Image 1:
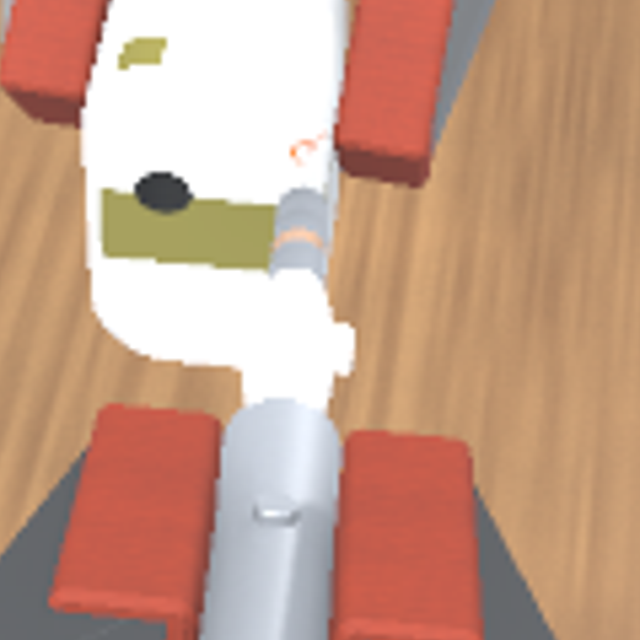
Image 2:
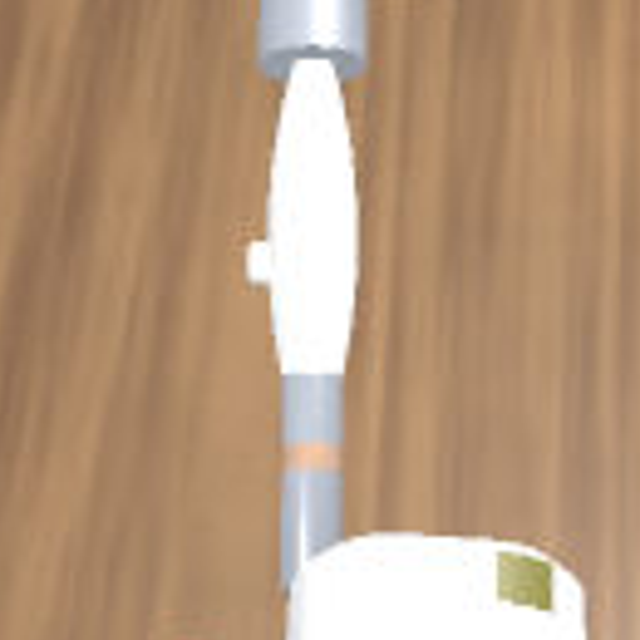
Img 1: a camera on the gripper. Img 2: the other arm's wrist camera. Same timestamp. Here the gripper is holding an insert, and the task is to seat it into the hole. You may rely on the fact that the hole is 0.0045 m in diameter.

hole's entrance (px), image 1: (163,192)
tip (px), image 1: (302,209)
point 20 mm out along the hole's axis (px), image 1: (120,390)
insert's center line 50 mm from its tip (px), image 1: (270,572)
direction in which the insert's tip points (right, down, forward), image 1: [0.08, -0.37, 0.92]
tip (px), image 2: (311,591)
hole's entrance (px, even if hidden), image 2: (475,614)
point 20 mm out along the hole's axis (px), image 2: (478,358)
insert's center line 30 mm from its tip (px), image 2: (312,149)
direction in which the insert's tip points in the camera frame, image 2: [0.00, 0.98, -0.21]
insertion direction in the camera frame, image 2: [-0.04, 0.84, -0.54]
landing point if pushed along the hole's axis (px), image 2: (311,601)
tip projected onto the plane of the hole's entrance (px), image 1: (303,202)

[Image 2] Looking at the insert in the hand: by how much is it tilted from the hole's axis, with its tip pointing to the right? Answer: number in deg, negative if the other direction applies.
2.2

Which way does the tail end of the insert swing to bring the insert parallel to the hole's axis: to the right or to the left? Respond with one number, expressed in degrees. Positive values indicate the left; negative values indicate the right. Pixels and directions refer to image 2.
-2.2

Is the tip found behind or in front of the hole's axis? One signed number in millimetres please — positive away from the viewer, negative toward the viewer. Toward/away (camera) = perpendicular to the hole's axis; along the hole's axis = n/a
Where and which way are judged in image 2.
-1

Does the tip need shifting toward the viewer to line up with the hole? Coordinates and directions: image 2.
no

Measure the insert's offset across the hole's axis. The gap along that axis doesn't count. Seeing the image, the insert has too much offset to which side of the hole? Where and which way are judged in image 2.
The left

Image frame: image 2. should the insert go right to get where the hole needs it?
yes

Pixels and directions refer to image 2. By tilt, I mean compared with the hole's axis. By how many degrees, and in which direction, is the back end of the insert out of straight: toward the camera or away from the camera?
20.5°, toward the camera

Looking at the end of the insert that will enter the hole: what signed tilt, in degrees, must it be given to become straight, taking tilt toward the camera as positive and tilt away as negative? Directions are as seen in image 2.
20.5°
